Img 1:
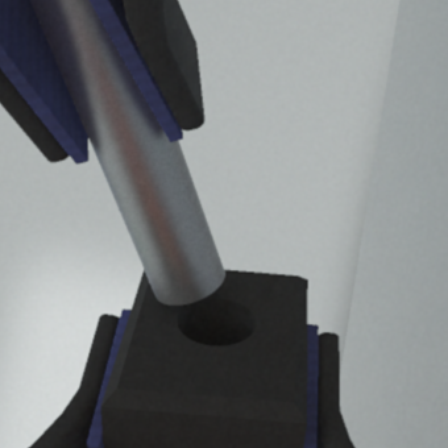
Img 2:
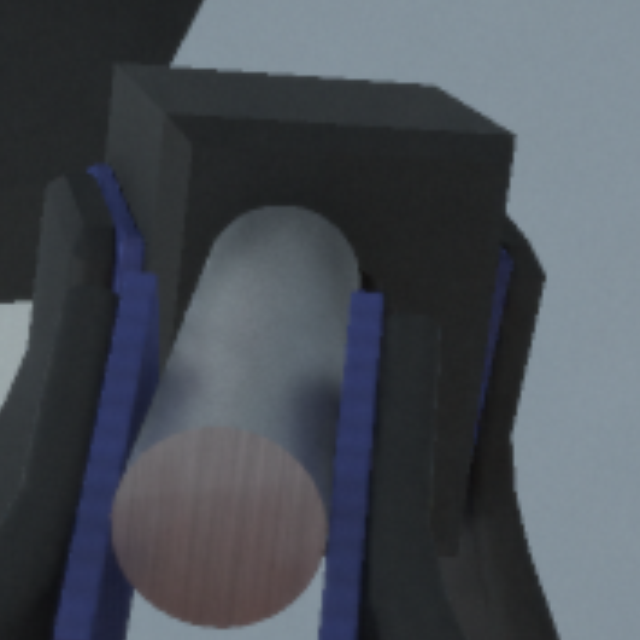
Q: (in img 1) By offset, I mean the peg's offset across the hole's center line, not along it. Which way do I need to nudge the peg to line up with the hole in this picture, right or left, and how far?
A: Right, 4.7 mm
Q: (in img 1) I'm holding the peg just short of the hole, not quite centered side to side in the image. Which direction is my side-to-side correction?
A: Rightward.
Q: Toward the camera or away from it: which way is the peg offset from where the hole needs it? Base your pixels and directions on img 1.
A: Away
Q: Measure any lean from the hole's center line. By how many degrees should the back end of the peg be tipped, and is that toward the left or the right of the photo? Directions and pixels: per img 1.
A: 19°, toward the right.
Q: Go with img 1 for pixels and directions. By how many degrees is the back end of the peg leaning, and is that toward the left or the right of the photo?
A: 19°, toward the left.
